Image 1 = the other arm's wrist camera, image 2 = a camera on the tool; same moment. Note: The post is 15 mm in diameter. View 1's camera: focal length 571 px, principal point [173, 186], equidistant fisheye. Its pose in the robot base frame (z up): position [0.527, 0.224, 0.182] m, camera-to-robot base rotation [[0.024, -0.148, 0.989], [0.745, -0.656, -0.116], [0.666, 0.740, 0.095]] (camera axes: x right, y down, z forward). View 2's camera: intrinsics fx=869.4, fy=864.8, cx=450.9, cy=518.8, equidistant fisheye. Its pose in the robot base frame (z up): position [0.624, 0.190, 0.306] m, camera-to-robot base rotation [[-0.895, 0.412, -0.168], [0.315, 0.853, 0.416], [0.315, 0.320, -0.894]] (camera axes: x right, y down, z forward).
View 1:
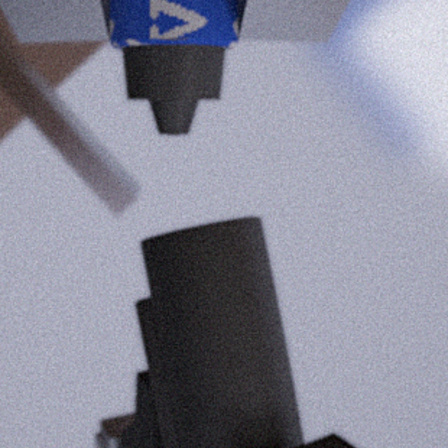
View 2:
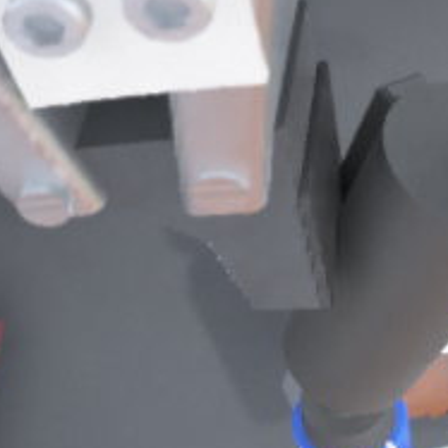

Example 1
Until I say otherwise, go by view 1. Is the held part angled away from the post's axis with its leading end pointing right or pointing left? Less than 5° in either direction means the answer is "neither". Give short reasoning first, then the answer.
Leading end at [200, 229]
30 mm back along its center line: [239, 426]
If it were straight, that would be at [197, 406]
The difference has a component of 38.9 px right
At about 6.45 px/mm, that's 38.9 / 6.45 = 6.0 mm
Its rear end leans asin(6.0 / 30) = 12° that way, so its leading end points left
=> Left
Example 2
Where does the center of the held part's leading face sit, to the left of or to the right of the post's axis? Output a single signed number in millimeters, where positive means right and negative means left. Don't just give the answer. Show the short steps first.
Leading end at [200, 229], post at [173, 134]
Gap along the axis ≈ 13.7 mm
Pushed straight on, it lands at [201, 135]
Its miss has a component of 27.3 px right
Scale that way ≈ 6.99 px/mm
Offset = 27.3 / 6.99 = 3.9 mm
=> 3.9
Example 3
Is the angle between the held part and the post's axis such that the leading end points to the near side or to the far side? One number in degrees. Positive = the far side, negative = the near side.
18
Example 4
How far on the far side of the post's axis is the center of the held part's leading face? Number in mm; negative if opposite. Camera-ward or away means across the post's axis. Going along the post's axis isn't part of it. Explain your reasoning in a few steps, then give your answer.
View 1: leading end at [200, 229], post at [173, 134]
View 2: leading end at [351, 350], post at [340, 380]
Let g be the gap along the axis, d the offset away from view 1's camera, and s the offset to the right in view 1
s ≈ 3.9 mm
In view 1 it looks 13.7 mm out along the axis: 1.0 g - 0.08 d = 13.7
In view 2 it looks 2.2 mm across the axis (right is positive): -0.98 d + 0.21 s = 2.2
Solving: g = 13.6 mm, d = -1.4 mm
=> -1.4
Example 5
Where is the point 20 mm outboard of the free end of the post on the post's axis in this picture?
[173, 267]
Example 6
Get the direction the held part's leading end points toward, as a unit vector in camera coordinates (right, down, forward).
[-0.19, -0.97, 0.15]
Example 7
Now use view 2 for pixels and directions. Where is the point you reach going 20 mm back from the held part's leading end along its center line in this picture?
[401, 273]
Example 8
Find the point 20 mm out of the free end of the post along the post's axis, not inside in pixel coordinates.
[323, 306]
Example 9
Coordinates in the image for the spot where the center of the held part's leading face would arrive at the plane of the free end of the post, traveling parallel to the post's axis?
[360, 397]
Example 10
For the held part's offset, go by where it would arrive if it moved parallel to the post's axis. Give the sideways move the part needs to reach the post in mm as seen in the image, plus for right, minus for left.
-2.3 mm
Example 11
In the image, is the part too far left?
No
